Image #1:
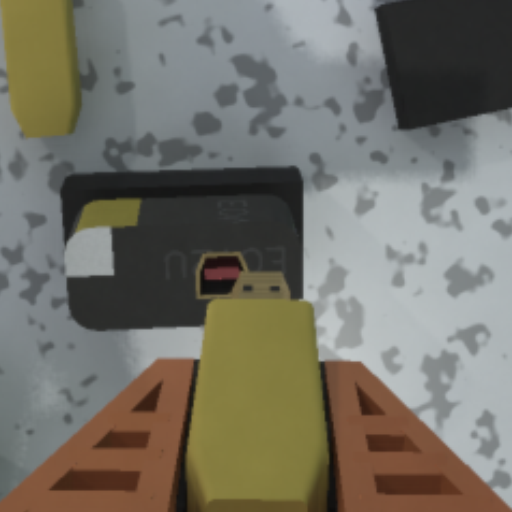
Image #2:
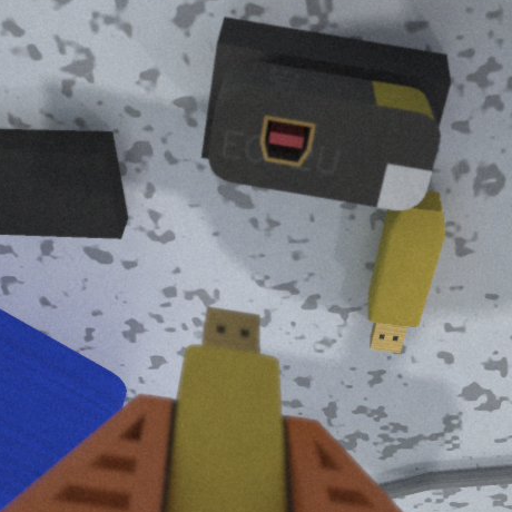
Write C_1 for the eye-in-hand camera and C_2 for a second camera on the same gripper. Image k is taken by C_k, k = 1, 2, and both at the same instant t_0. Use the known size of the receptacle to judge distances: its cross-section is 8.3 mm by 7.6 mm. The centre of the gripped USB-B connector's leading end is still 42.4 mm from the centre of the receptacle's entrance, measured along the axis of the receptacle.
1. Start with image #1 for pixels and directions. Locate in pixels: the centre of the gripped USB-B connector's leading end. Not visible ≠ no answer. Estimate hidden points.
(260, 295)
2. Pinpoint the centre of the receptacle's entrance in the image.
(222, 275)
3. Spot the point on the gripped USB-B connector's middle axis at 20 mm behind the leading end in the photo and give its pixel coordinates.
(259, 368)
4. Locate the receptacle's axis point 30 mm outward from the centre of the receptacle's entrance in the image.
(226, 354)
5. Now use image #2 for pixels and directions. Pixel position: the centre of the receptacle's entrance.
(286, 141)
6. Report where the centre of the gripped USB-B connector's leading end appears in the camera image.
(229, 329)
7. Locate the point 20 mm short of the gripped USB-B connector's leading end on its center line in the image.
(225, 416)
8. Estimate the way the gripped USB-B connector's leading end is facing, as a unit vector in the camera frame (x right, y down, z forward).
[0.01, -0.45, 0.89]
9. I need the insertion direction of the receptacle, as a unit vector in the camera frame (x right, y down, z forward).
[0.08, -0.44, 0.90]
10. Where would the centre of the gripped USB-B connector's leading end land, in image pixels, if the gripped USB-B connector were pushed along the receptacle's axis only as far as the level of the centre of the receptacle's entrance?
(249, 209)
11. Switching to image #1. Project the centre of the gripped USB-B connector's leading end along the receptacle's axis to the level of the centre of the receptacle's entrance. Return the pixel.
(246, 195)
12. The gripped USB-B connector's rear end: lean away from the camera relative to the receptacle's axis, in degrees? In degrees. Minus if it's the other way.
0
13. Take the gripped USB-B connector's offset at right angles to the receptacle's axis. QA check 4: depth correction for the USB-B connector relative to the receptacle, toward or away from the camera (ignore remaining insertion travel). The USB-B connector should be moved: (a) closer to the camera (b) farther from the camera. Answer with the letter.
b
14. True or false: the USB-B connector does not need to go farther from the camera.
False
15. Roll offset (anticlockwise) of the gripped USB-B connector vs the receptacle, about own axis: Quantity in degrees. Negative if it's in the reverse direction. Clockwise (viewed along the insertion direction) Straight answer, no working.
-2
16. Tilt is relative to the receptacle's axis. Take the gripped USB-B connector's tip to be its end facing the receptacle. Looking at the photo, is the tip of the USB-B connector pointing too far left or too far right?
It's pointing too far right.
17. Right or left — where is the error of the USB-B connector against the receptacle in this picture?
Right
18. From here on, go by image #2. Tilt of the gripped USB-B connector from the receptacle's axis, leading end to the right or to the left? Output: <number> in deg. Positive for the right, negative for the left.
-4
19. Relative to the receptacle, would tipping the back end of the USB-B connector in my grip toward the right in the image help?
No
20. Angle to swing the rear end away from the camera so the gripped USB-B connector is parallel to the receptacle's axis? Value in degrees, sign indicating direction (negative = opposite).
0
